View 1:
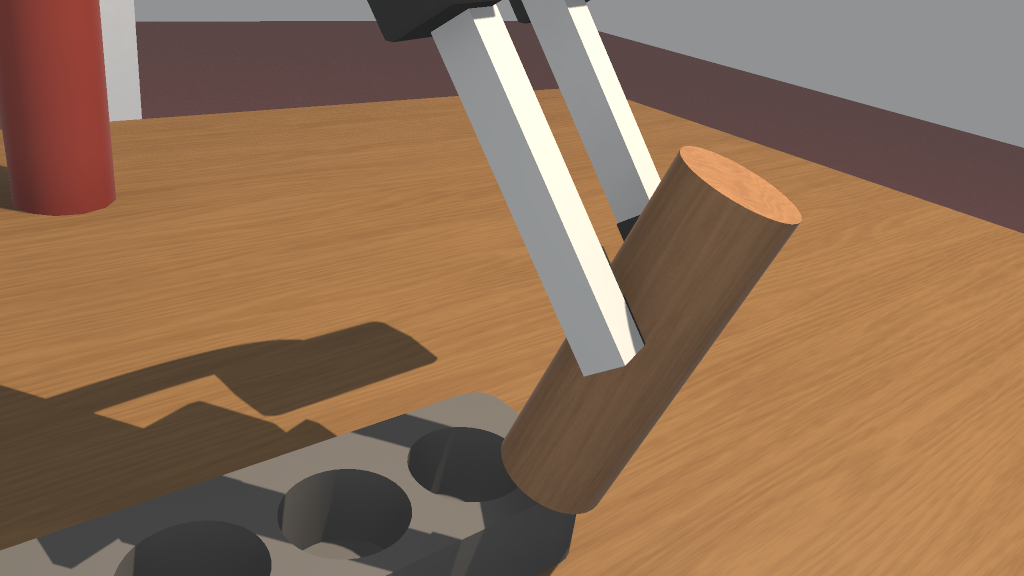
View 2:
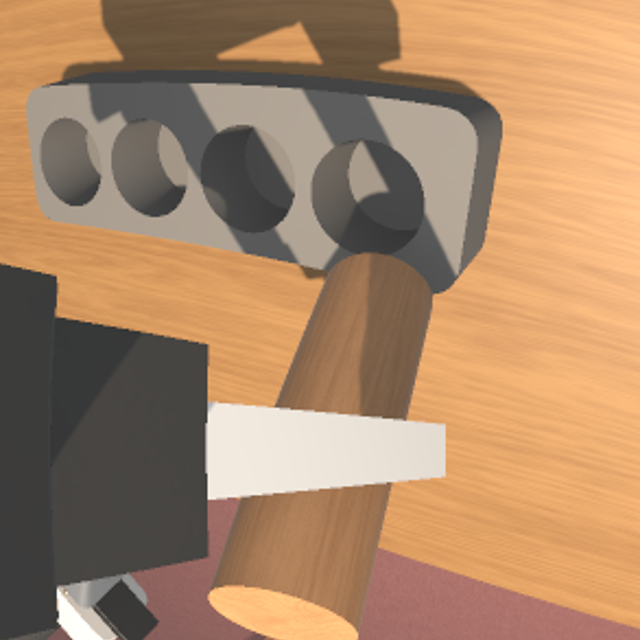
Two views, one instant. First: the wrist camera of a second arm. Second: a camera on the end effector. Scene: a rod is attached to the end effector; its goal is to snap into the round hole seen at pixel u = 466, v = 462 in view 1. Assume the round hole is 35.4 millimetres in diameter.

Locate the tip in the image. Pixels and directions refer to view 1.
(552, 468)

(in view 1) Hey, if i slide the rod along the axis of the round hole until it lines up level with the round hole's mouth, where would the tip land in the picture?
(547, 497)

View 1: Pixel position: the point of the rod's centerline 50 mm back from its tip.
(640, 334)

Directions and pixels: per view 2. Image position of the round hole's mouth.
(365, 199)

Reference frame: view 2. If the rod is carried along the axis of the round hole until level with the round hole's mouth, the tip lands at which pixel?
(391, 283)

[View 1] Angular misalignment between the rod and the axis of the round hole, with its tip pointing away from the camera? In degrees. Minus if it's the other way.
3

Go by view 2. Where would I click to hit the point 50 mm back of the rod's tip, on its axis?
(334, 437)

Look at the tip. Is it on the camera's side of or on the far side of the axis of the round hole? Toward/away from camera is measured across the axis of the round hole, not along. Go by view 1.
Camera's side

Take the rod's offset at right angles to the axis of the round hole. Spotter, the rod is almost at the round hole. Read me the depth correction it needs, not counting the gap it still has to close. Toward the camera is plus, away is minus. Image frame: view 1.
-10.4 mm

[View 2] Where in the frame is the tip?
(378, 297)

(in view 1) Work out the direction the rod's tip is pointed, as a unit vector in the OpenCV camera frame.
[-0.42, 0.78, 0.46]

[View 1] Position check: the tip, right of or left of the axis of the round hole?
Right

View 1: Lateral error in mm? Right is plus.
24.5 mm

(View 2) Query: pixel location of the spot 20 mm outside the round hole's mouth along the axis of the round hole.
(334, 219)

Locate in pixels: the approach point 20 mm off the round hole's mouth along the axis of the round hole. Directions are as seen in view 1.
(473, 405)

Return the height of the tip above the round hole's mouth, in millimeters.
10.1 mm

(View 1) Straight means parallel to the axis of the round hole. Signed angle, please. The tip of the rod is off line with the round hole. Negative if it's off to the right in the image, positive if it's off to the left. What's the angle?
19°
